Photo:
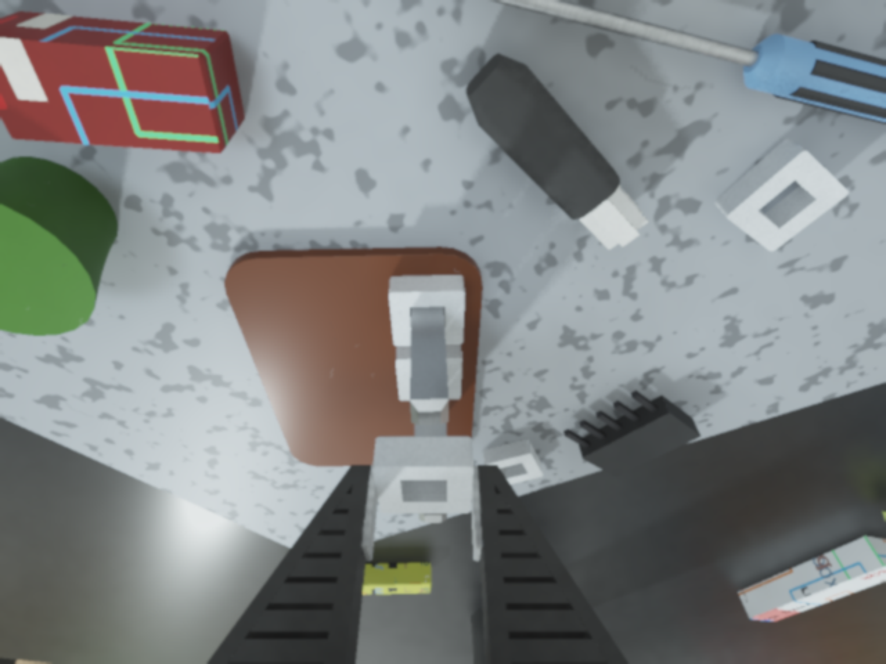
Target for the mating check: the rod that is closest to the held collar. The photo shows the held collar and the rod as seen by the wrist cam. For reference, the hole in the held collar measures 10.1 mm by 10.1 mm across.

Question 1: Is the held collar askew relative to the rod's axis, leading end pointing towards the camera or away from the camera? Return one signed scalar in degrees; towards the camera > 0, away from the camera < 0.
0
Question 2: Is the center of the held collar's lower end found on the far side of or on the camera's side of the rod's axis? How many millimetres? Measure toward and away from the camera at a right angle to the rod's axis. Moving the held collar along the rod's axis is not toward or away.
far side, 4.8 mm
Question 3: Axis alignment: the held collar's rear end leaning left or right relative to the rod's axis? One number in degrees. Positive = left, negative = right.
2
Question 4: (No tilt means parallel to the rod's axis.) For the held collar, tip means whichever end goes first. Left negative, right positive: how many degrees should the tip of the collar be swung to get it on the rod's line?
-2°
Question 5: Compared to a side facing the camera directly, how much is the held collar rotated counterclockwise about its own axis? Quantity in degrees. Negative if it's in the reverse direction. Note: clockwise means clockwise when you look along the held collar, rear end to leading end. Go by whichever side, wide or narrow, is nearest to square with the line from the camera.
2
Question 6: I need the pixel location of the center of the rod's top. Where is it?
(429, 417)
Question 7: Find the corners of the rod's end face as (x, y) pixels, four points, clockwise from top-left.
(418, 411), (440, 410), (440, 424), (419, 424)
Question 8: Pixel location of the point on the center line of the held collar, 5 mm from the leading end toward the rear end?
(424, 481)
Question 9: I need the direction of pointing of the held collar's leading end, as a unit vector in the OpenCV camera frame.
[0.00, -0.70, 0.72]
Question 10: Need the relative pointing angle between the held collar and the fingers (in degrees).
0°
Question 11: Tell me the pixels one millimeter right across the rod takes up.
4.2
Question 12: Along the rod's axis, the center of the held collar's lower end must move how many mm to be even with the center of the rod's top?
8.8 mm
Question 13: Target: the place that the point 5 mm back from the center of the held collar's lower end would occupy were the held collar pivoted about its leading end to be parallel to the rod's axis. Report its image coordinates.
(425, 481)
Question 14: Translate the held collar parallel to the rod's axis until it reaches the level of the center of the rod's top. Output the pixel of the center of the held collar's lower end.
(424, 429)
